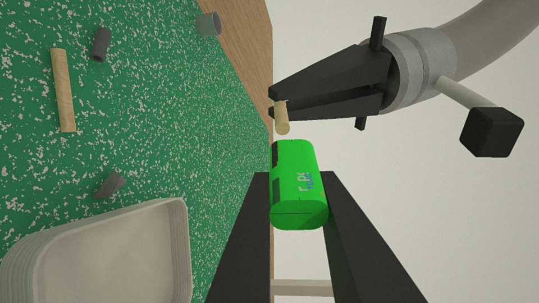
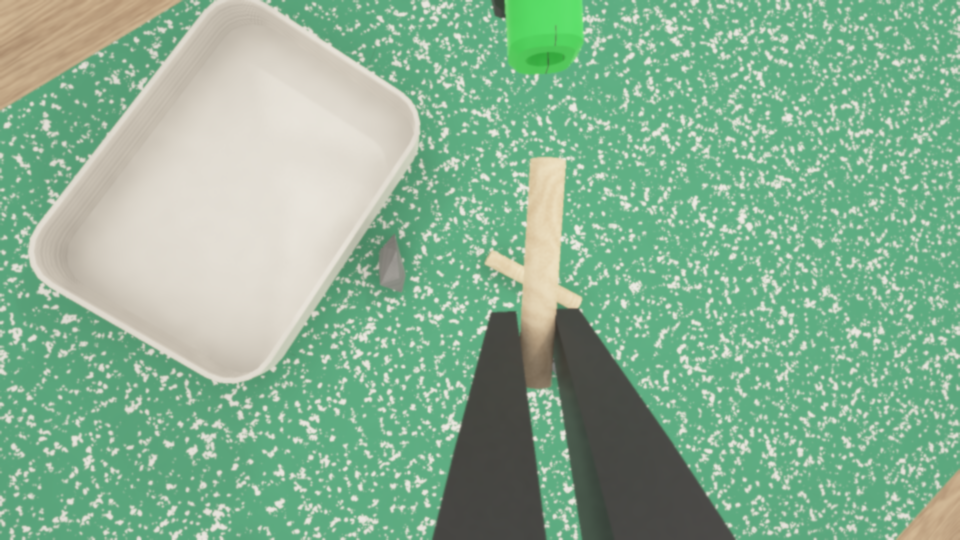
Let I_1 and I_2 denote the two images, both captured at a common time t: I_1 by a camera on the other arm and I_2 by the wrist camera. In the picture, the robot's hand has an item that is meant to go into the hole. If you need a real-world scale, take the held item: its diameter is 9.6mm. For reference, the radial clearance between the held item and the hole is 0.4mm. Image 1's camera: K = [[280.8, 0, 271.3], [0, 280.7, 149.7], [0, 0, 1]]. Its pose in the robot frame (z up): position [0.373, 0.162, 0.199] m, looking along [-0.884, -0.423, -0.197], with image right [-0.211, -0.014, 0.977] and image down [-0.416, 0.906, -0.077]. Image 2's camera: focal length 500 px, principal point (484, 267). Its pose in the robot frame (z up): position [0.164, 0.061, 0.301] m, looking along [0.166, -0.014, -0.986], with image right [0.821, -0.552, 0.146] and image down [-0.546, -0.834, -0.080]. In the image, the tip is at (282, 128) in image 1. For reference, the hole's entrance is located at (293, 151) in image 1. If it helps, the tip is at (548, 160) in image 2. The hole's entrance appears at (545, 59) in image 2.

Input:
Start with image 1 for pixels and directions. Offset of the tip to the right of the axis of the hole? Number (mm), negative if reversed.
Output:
-4.9
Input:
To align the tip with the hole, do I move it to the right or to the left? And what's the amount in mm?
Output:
right, 4.9 mm
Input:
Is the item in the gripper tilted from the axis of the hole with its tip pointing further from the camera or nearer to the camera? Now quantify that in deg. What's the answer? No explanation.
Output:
nearer, 6 degrees
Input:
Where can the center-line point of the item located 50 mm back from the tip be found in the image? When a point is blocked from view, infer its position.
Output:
(279, 103)
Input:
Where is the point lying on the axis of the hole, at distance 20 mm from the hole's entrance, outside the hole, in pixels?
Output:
(290, 132)
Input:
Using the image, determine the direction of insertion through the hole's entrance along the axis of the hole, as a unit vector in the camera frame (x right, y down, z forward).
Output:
[0.01, 0.56, -0.83]
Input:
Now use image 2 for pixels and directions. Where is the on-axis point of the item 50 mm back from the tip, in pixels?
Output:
(536, 340)
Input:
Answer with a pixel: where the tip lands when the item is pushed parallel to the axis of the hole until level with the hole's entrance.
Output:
(543, 66)
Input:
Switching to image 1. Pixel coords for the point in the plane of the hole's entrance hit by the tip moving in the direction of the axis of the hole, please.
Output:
(284, 150)
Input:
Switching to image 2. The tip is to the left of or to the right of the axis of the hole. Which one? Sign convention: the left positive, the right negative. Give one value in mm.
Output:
0.5
